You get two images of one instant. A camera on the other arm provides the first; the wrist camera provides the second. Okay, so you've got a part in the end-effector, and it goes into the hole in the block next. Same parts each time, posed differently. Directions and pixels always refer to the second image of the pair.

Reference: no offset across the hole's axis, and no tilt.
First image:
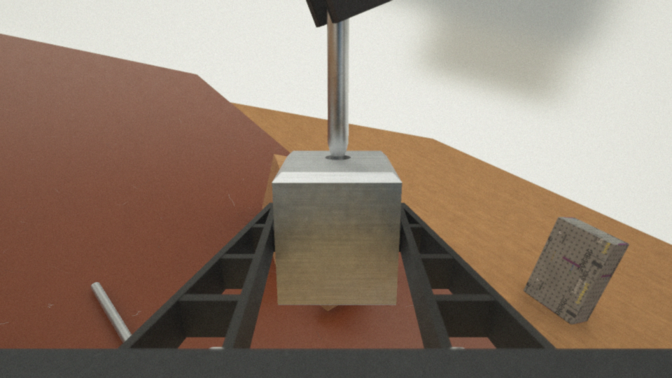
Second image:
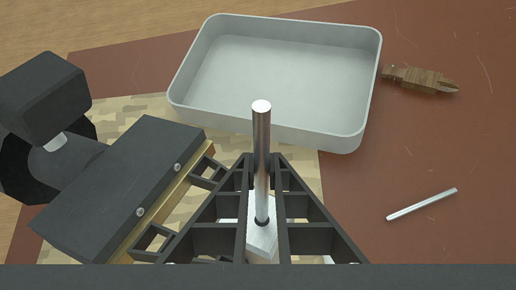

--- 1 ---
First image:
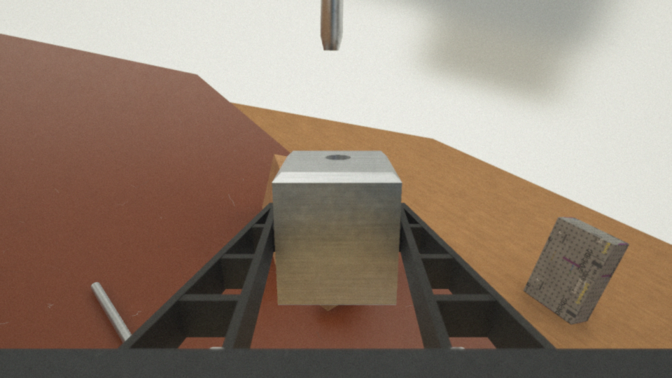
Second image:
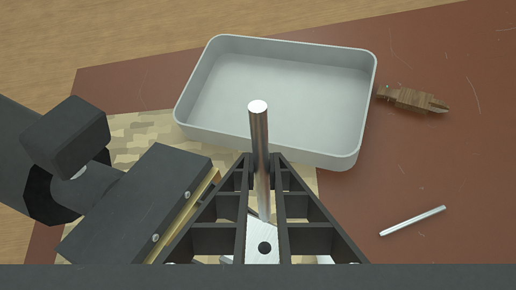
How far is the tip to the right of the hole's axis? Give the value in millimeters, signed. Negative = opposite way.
0.1
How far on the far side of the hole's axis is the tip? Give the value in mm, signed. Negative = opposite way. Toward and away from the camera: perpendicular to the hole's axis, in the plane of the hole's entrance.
1.9
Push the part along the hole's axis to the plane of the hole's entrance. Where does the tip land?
[264, 244]

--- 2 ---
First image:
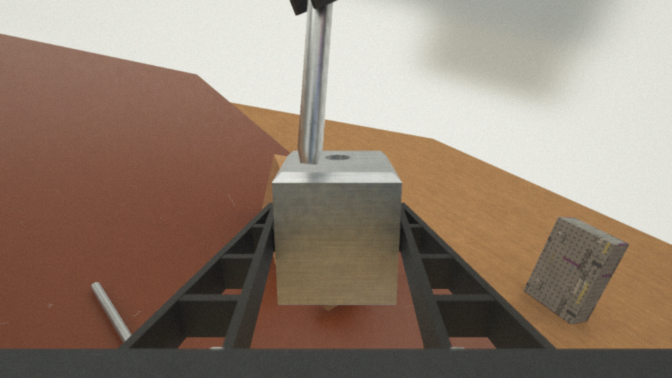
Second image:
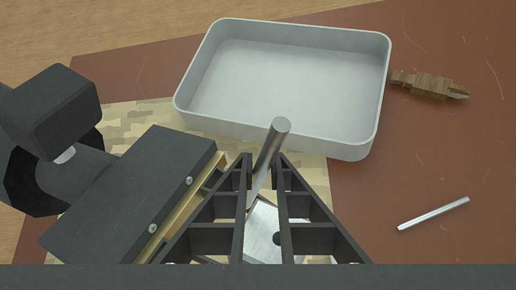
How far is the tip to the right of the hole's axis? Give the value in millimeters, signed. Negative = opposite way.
-16.7
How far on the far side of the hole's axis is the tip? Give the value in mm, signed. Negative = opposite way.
15.6
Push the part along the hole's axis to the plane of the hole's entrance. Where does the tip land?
[244, 208]

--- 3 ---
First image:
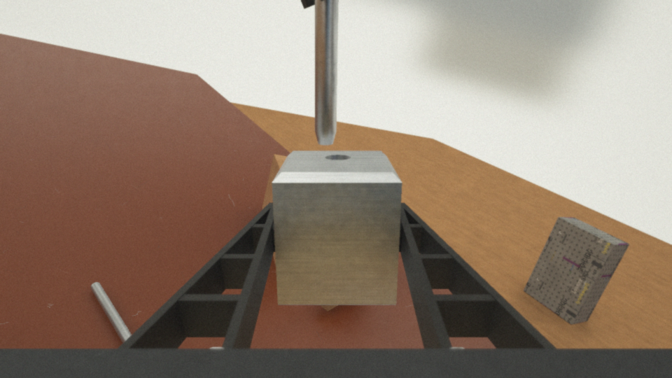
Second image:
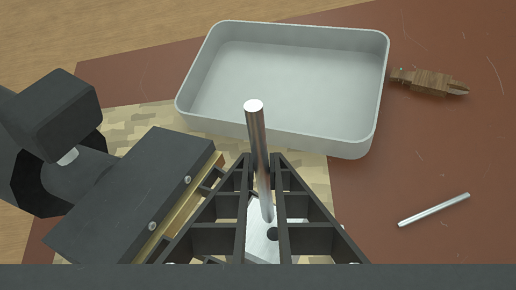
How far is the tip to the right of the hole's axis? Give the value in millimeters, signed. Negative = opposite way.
-2.5
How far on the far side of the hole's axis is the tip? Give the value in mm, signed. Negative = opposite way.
5.0
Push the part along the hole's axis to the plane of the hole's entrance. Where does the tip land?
[268, 224]

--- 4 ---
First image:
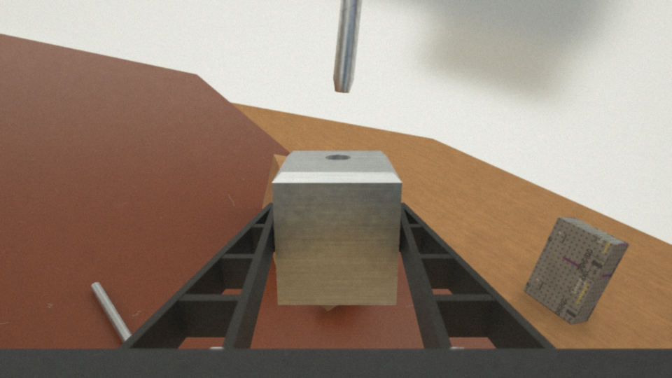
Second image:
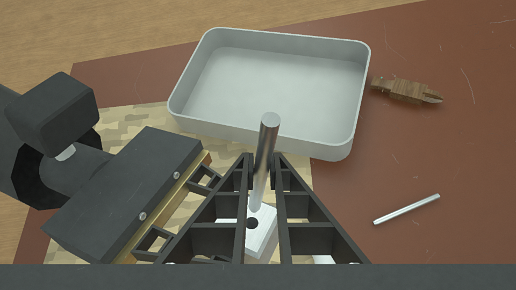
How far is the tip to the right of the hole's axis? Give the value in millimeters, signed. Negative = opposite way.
1.6
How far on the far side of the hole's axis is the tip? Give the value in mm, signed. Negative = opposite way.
-2.2
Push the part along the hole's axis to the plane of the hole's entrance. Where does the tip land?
[254, 226]
